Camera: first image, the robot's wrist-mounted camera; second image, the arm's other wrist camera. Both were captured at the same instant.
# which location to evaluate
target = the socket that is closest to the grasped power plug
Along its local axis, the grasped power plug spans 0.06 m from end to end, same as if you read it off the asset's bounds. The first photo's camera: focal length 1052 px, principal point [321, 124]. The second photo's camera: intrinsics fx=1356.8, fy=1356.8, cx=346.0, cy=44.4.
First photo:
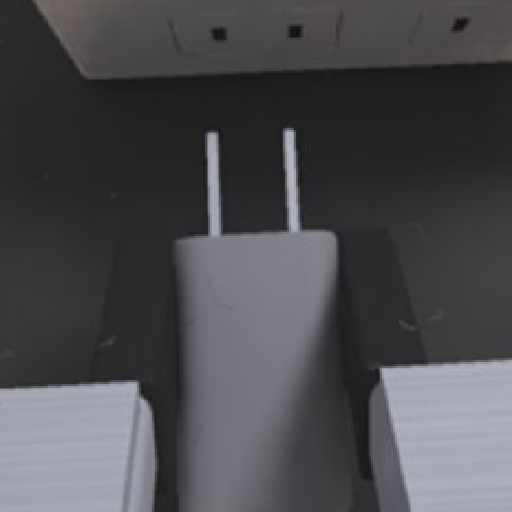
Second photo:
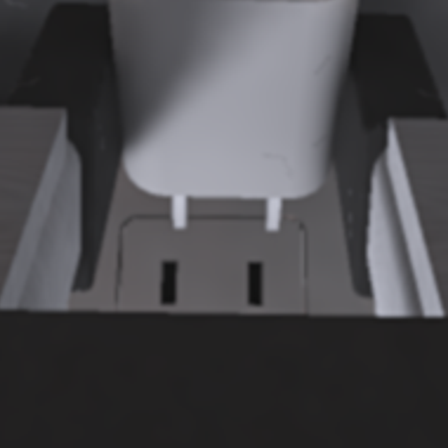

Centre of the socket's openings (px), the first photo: [257, 33]
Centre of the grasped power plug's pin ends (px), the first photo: [250, 134]
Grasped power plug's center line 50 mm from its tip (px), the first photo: [263, 445]
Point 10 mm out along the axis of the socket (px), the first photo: [259, 90]
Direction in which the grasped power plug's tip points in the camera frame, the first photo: [-0.06, -0.97, 0.22]
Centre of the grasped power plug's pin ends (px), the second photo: [226, 209]
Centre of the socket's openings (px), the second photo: [212, 283]
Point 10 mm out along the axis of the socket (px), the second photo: [212, 253]
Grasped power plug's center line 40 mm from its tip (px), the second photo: [232, 47]
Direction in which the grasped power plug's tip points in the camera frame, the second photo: [-0.09, 0.57, 0.82]
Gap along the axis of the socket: 17 mm
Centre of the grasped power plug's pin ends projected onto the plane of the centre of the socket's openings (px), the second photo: [225, 261]
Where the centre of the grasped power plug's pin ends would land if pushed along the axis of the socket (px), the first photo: [246, 40]
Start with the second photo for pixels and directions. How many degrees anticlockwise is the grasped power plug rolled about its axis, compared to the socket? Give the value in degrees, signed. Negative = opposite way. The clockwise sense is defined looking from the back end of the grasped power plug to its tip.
-1
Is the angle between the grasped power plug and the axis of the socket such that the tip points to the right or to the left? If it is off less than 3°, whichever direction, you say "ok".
ok
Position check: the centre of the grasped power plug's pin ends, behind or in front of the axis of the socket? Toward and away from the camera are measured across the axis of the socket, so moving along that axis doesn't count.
Behind
